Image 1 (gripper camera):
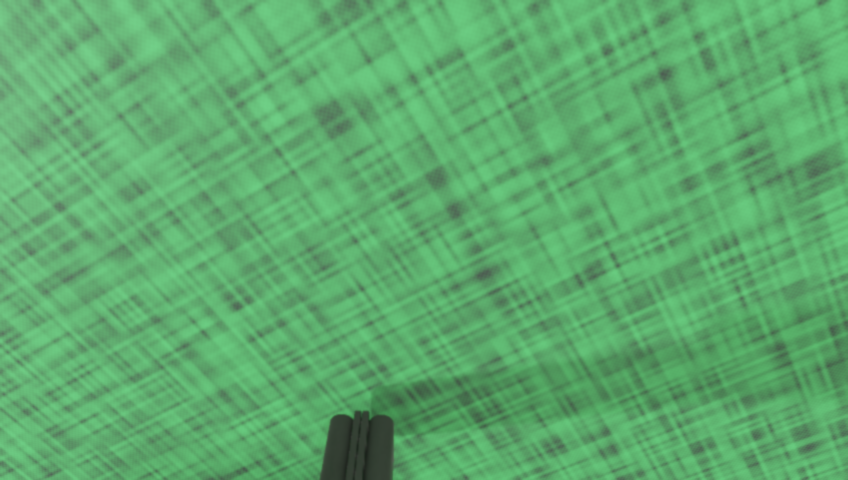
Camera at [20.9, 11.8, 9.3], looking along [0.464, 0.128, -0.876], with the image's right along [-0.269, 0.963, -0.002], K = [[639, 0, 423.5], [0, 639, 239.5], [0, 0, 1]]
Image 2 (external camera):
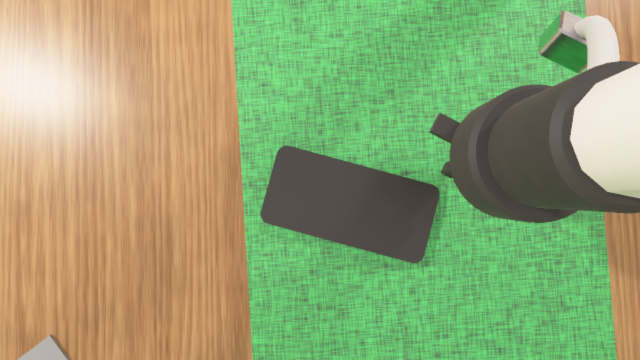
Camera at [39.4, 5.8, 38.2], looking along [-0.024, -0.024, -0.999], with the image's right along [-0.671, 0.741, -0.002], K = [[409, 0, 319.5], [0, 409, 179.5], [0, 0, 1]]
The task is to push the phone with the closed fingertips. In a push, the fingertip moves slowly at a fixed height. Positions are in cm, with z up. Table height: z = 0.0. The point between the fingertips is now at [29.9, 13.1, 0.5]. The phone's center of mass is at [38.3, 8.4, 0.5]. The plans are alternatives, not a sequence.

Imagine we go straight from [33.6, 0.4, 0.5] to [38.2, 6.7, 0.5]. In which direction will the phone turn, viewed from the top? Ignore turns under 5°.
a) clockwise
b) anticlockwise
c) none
b

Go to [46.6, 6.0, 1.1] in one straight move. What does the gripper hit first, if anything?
The phone

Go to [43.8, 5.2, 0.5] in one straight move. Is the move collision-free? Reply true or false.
false

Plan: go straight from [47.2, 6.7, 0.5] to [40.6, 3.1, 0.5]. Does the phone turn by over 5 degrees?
Yes.

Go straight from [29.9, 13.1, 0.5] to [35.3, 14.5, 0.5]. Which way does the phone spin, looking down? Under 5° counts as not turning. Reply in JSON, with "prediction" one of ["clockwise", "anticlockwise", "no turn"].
{"prediction": "clockwise"}

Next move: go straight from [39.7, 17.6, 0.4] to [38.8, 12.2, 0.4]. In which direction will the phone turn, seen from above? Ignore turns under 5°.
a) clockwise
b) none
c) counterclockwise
c

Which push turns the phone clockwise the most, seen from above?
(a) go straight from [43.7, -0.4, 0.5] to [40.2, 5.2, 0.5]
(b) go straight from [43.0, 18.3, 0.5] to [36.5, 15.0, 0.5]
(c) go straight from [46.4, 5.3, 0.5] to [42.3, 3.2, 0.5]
(c)

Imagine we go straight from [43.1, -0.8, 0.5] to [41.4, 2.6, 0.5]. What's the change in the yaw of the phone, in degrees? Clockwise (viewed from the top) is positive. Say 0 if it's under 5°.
0

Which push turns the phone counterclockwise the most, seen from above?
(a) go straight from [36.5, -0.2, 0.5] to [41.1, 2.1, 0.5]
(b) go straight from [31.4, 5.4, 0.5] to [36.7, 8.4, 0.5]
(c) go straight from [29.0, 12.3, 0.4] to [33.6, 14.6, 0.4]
(a)
